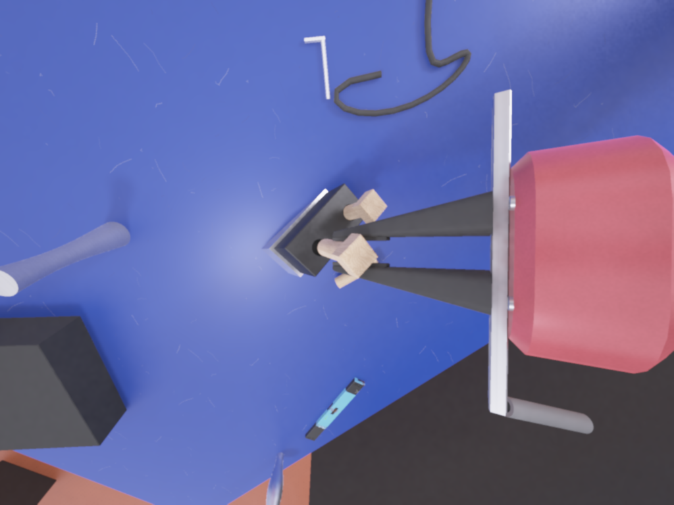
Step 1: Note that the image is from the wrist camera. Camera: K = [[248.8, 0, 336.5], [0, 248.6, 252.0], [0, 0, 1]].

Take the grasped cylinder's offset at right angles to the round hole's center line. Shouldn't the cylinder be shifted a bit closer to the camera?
No

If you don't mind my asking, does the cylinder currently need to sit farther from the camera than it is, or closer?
farther

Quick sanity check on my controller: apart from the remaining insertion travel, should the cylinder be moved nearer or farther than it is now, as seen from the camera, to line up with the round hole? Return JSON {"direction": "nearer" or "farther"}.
{"direction": "farther"}

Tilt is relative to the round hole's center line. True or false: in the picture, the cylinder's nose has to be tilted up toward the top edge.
False
